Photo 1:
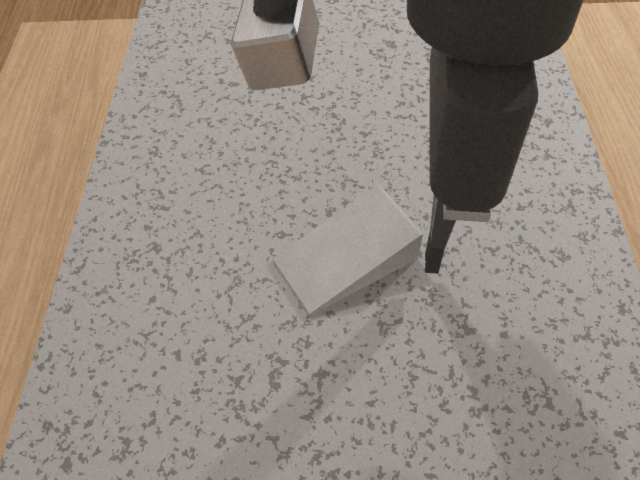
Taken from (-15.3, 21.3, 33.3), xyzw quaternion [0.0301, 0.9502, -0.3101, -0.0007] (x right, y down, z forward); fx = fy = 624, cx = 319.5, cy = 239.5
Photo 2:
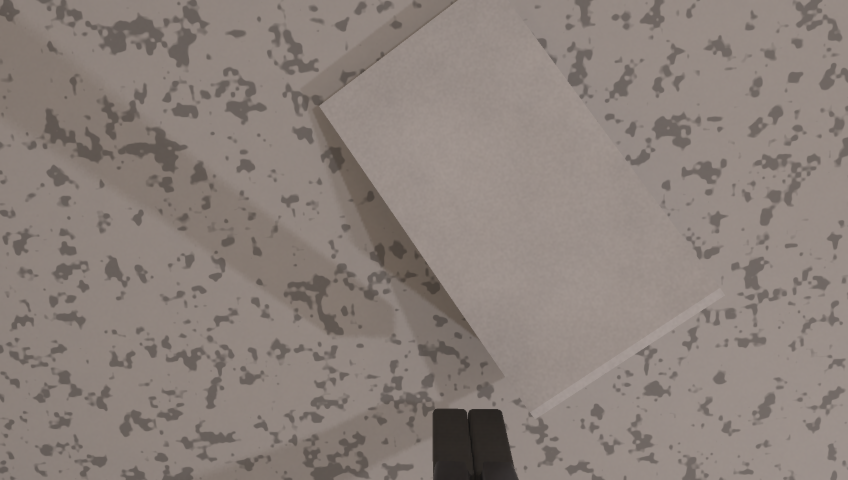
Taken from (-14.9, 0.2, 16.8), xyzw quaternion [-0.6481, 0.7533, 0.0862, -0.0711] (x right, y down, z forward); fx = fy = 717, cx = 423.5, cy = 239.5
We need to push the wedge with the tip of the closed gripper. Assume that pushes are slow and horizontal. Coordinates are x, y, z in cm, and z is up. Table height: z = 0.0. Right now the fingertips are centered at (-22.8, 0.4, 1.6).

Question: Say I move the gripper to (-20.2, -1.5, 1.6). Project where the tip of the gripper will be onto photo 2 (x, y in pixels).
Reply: (538, 308)

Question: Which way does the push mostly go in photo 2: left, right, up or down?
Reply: up

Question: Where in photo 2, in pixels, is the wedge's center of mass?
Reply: (536, 230)

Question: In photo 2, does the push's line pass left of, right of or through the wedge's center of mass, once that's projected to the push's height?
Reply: Right of it

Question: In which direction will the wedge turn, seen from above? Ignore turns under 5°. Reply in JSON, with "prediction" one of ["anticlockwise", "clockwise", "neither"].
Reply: {"prediction": "anticlockwise"}
